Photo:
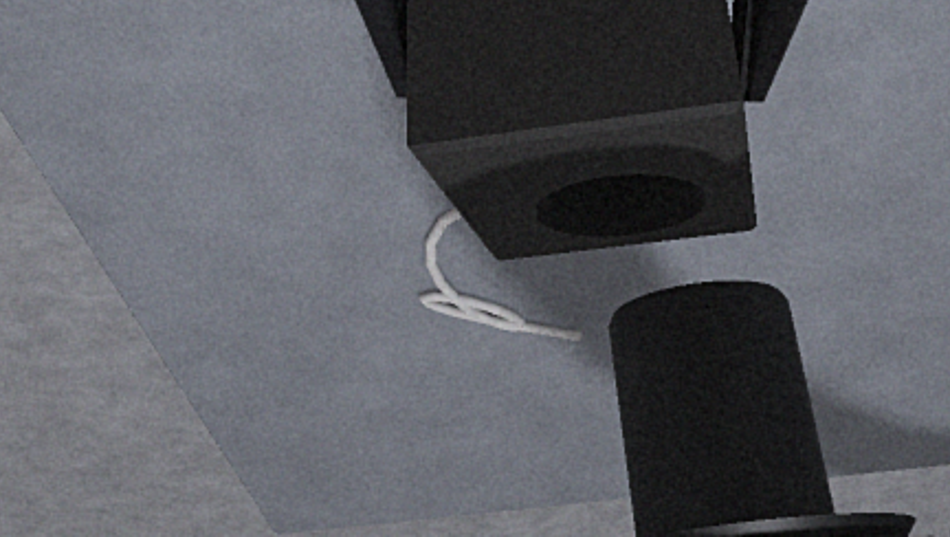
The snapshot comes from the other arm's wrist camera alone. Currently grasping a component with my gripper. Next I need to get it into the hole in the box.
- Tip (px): (696, 308)
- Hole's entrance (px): (620, 207)
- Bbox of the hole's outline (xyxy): [534, 174, 706, 236]
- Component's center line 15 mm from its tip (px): (722, 455)
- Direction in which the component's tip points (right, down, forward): [-0.09, -0.85, 0.52]
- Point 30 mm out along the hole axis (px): (645, 456)
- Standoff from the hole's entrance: 18 mm
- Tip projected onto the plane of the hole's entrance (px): (677, 155)
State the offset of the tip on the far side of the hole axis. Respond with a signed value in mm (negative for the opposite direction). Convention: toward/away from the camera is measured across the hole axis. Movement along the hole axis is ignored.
-15
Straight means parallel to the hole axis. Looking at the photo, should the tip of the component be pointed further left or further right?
It should be pointed further right.
